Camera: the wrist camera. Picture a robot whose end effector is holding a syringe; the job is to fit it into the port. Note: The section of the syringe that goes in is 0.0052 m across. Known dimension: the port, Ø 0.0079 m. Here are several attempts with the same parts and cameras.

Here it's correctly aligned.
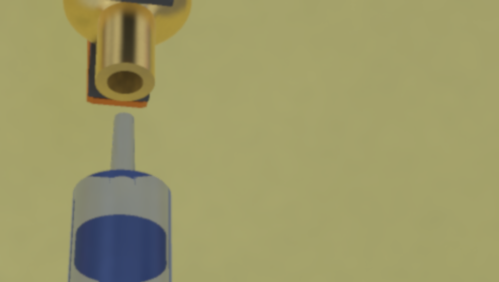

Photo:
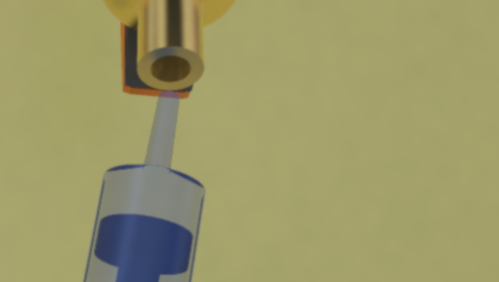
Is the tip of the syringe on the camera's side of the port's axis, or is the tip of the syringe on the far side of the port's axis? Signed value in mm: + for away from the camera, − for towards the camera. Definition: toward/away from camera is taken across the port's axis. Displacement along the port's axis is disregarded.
4.4
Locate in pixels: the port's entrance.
(170, 69)

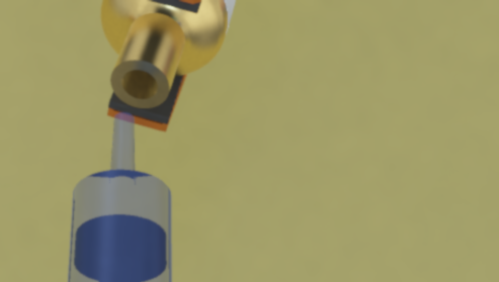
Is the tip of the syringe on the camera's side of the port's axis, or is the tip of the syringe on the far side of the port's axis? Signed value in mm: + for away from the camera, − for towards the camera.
2.9
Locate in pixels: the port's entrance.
(139, 84)

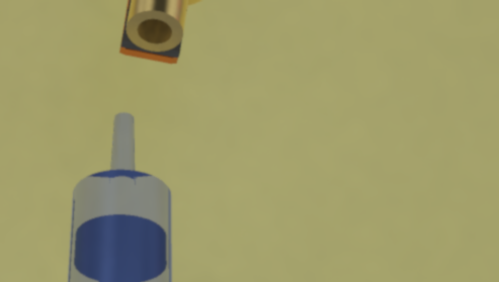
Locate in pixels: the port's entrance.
(154, 31)

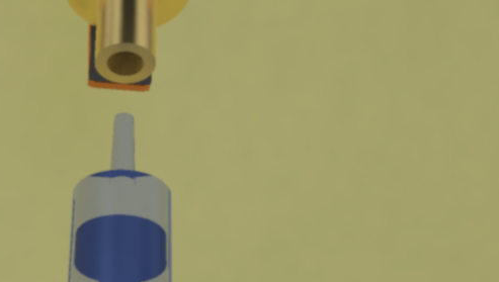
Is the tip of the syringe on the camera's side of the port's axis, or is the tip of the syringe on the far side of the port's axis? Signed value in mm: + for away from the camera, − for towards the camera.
4.6
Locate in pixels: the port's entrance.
(125, 63)
